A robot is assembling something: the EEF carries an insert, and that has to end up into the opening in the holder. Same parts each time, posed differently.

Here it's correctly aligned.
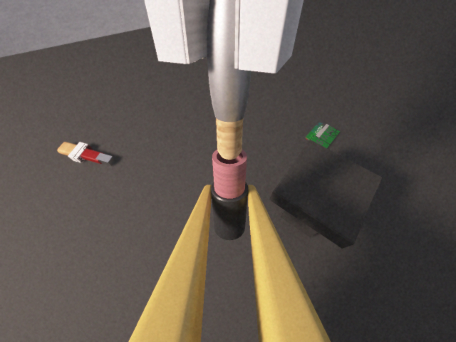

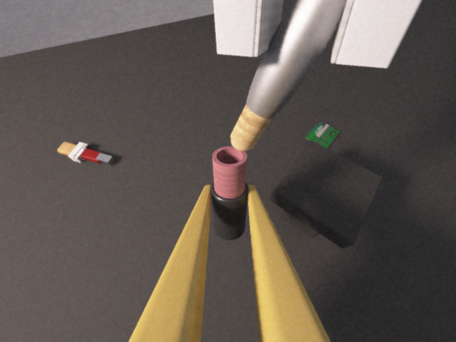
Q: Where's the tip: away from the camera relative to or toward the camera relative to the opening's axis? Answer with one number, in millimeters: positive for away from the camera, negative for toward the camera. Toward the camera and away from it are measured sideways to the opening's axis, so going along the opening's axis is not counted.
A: -1.8
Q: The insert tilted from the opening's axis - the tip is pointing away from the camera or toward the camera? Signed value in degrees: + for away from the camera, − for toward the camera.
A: 8.7
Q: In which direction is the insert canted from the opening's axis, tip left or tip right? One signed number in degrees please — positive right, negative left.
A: -21.6
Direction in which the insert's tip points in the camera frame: [-0.36, 0.62, 0.70]

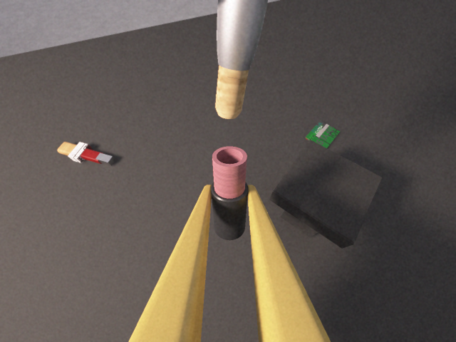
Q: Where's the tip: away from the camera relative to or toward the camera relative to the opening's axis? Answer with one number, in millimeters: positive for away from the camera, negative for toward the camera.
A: 3.5
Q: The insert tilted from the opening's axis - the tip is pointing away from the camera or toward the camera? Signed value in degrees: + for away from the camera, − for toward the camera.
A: 0.4
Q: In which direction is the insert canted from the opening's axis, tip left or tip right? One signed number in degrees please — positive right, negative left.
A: -7.4
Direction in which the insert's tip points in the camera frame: [-0.13, 0.76, 0.63]

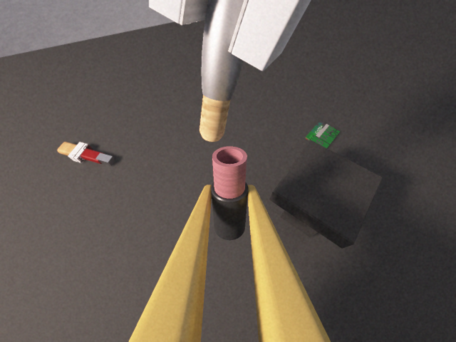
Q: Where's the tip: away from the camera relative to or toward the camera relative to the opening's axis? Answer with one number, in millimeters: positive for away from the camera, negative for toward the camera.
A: 3.6
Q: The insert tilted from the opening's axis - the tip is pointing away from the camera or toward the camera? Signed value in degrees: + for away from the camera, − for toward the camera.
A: -1.2
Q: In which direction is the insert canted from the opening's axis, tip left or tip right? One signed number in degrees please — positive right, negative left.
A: -10.6
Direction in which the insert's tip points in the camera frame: [-0.18, 0.78, 0.60]

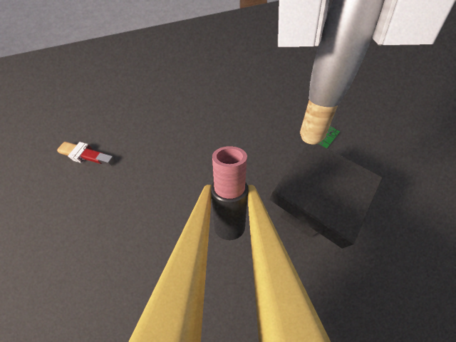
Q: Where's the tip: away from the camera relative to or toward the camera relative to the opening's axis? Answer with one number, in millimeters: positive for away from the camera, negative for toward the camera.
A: 11.3
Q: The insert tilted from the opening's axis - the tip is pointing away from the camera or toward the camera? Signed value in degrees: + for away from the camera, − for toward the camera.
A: 5.4
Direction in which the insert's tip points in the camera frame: [0.01, 0.71, 0.70]

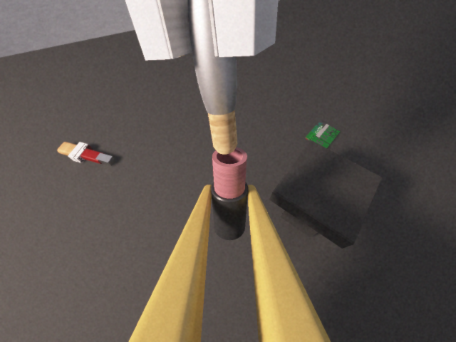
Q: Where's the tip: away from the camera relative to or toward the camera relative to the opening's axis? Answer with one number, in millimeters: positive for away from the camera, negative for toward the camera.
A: 1.3
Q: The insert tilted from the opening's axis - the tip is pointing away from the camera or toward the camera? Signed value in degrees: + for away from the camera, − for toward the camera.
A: -2.8
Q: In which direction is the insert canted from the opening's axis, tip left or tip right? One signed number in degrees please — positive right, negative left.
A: 5.4
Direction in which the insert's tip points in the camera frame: [0.09, 0.80, 0.59]

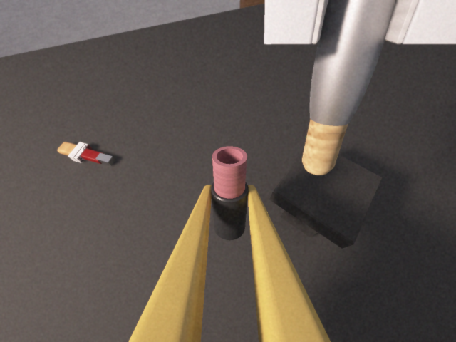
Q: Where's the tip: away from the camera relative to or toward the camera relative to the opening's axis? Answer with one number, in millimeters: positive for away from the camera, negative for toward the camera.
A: -9.5
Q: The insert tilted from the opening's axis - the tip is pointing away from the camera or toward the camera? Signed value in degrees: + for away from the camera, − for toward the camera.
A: -4.1
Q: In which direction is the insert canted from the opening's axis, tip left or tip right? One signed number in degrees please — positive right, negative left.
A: 2.5
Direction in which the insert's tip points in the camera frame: [0.03, 0.82, 0.57]
